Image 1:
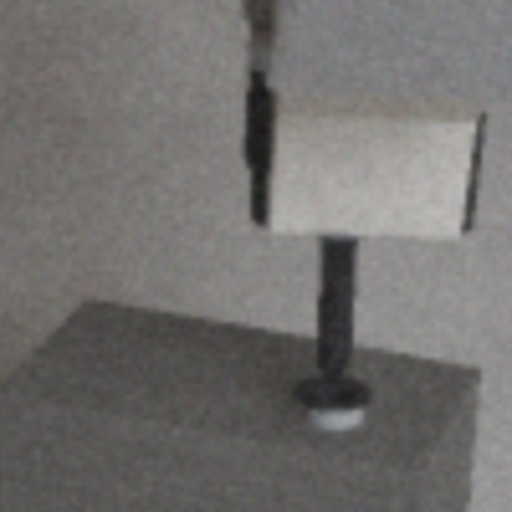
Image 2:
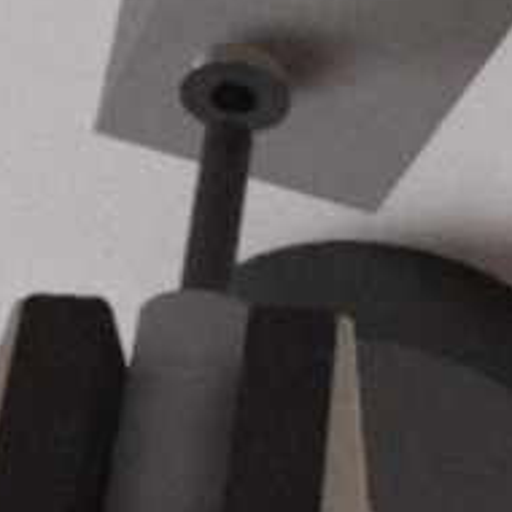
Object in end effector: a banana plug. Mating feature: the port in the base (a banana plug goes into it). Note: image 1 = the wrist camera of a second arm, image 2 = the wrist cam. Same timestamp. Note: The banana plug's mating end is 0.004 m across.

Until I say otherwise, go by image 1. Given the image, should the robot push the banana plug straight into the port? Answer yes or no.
Yes. It's lined up and straight, so guide it straight in.
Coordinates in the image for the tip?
[333, 368]
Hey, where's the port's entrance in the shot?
[332, 393]
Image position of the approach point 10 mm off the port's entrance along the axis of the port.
[335, 315]
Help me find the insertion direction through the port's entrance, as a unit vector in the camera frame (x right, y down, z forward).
[-0.03, 0.80, 0.60]
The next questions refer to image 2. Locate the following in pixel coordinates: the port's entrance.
[235, 98]
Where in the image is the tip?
[229, 130]
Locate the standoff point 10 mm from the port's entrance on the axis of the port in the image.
[220, 198]
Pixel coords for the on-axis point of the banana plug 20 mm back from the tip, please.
[197, 346]
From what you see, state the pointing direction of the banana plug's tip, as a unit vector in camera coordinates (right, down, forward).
[0.07, -0.80, 0.60]
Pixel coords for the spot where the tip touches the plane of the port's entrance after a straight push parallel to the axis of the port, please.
[234, 97]
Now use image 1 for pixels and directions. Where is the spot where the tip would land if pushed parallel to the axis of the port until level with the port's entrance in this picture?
[332, 393]
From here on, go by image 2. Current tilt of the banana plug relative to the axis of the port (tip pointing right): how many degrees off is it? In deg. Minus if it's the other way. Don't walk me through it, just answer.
0
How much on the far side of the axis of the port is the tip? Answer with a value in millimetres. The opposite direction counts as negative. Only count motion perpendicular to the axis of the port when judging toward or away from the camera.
0
